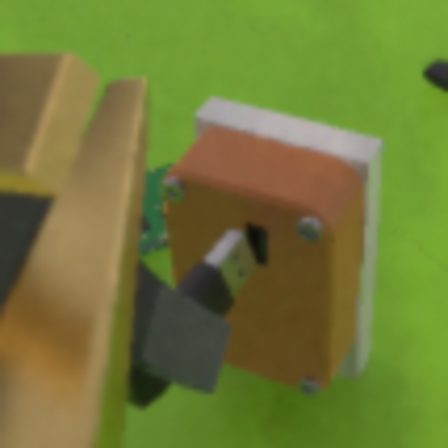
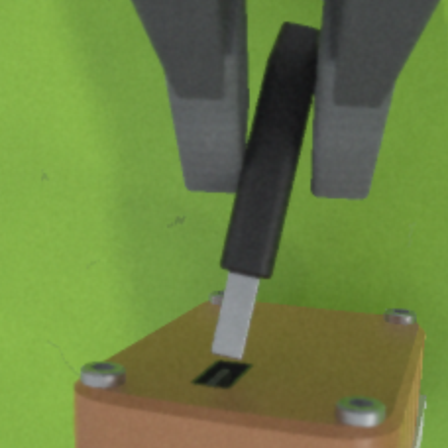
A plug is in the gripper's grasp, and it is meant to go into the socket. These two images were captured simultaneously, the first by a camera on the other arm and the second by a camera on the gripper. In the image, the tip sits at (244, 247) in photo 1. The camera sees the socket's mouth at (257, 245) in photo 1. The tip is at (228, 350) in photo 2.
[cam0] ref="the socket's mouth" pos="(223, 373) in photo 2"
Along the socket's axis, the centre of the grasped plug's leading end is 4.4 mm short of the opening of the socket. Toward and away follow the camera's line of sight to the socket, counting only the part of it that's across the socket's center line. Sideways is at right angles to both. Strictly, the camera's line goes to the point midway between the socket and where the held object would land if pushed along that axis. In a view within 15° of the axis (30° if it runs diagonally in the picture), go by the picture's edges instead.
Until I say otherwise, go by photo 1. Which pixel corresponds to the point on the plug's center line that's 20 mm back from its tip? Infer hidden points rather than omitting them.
(198, 305)
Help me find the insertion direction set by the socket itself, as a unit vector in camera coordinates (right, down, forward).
[0.41, -0.56, 0.73]
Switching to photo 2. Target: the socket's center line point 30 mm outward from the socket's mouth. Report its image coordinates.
(232, 175)
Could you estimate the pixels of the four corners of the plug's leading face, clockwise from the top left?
(216, 341), (244, 348), (241, 360), (210, 353)
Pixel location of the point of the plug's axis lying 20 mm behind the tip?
(258, 218)
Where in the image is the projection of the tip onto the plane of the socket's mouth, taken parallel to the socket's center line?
(227, 379)
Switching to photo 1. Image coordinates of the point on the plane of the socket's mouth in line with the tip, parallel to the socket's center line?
(252, 236)
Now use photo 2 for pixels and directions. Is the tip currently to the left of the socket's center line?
no
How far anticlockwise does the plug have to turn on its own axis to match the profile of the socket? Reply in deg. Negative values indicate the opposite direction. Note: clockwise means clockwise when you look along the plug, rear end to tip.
-13
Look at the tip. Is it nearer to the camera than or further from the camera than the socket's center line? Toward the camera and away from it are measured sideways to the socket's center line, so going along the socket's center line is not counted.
nearer
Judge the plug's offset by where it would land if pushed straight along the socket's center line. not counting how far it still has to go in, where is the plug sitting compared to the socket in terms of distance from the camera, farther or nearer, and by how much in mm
nearer, 3 mm
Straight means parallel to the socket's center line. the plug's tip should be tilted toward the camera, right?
no
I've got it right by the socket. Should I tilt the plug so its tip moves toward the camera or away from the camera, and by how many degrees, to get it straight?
Tip away from the camera, 6°
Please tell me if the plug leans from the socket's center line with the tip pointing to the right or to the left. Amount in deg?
10 degrees left
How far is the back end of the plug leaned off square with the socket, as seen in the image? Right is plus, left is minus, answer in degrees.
10°
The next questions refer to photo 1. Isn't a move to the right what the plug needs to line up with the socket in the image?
Yes
